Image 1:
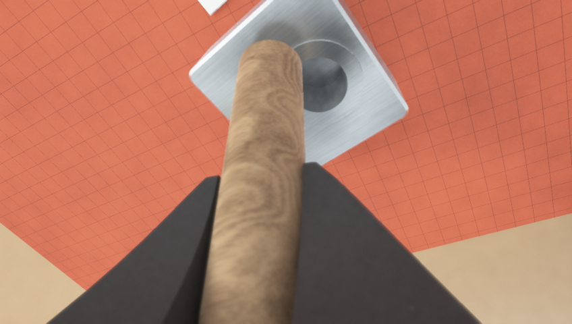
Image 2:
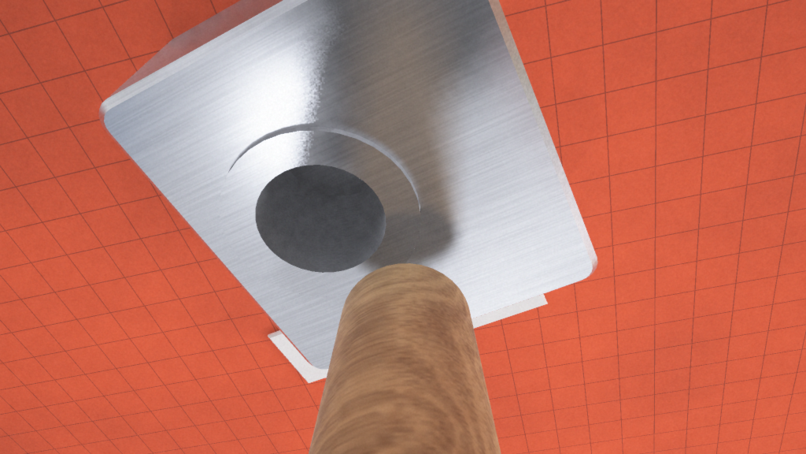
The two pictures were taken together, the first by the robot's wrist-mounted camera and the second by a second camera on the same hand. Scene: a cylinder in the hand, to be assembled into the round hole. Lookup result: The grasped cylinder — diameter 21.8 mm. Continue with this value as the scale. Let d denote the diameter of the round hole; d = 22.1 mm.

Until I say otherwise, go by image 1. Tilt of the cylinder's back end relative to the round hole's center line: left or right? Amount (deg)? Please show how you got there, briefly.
Tip at (270,68)
50 mm back along its center line: (263,185)
If it were straight, that would be at (245,144)
The difference has a component of 21.5 px right
At about 4.13 px/mm, that's 21.5 / 4.13 = 5.2 mm
Its back end leans asin(5.2 / 50) = 6° that way, so its tip points left
=> Right, 6°

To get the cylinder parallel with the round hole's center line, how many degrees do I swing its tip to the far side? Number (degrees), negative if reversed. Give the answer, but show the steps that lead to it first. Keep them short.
Tip at (270,68)
50 mm back along its center line: (263,185)
If it were straight, that would be at (245,144)
The difference has a component of 42.4 px to the far side
At about 3.35 px/mm, that's 42.4 / 3.35 = 12.7 mm
Its back end leans asin(12.7 / 50) = 15° that way, so its tip points to the near side
=> 15

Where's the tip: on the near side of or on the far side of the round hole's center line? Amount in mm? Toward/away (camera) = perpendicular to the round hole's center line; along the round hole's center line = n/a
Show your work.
Image 1: tip at (270,68), round hole at (318,86)
Image 2: tip at (406,323), round hole at (320,222)
Let g be the gap along the axis, d the offset away from image 1's camera, and s the offset to the right in image 1
s ≈ -18.2 mm
In image 1 it looks -6.0 mm out along the axis: 0.37 g + 0.91 d + 0.16 s = -6.0
In image 2 it looks 13.7 mm out along the axis: 0.58 g - 0.81 d - 0.08 s = 13.7
Solving: g = 10.4 mm, d = -7.6 mm
=> Near side, 7.6 mm

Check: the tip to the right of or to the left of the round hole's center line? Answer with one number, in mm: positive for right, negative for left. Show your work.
Tip at (270,68), round hole at (318,86)
Gap along the axis ≈ 10.4 mm
Pushed straight in, it lands at (273,59)
Its miss has a component of 48.3 px left
Scale that way ≈ 2.66 px/mm
Offset = 48.3 / 2.66 = 18.2 mm
=> -18.2
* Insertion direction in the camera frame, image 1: [0.08, -0.58, 0.81]
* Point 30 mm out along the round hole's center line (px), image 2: (292,357)
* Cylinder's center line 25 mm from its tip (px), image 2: (405,420)
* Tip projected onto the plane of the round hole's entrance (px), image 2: (405,282)

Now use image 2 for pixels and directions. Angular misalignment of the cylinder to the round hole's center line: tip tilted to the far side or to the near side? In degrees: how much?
Far side, 16°

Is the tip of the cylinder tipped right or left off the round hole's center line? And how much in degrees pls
Right, 2°
